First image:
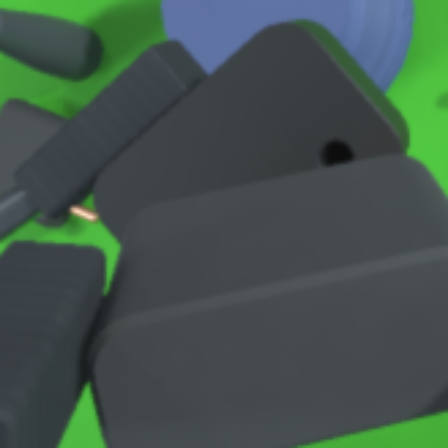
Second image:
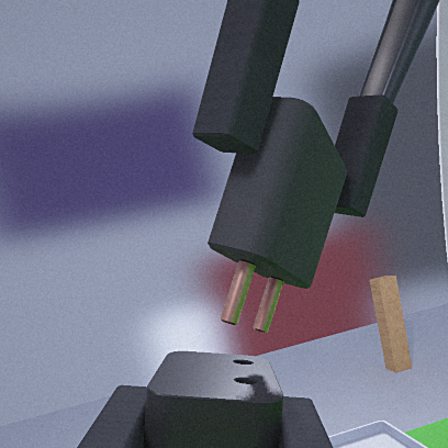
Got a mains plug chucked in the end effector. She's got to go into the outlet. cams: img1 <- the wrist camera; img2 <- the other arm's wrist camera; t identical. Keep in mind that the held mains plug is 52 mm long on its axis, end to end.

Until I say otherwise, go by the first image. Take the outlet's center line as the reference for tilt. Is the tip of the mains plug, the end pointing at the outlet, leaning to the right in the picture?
No

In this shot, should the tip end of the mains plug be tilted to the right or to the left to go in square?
It should be tilted to the right.

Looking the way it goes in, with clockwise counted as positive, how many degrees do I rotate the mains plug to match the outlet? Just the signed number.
-31

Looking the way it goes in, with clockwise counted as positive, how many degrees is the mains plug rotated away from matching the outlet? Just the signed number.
+31

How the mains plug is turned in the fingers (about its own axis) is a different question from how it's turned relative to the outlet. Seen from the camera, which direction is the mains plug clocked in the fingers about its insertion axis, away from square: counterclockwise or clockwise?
counterclockwise

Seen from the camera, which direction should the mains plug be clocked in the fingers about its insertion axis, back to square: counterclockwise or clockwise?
clockwise

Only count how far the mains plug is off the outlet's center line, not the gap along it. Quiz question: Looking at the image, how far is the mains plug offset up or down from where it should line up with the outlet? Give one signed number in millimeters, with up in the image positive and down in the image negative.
+2 mm

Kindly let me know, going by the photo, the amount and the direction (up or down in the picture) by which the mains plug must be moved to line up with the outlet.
Down, 2 mm

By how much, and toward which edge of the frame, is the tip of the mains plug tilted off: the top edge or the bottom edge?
6° toward the top edge

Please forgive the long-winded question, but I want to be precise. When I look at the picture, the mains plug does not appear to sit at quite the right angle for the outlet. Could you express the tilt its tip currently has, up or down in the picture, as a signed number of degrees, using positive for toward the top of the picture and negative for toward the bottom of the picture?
+6°
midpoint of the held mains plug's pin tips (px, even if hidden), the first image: (281, 202)
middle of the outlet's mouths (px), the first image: (288, 199)
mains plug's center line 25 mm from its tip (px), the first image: (290, 265)
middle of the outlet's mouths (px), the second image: (244, 370)
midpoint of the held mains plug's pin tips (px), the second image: (245, 327)
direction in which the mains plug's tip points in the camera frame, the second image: [-0.30, 0.95, 0.00]
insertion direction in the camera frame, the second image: [-0.09, 0.99, 0.12]
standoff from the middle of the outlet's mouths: 11 mm
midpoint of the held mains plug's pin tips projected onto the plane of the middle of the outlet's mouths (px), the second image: (241, 368)
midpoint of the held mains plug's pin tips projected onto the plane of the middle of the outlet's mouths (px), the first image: (294, 188)
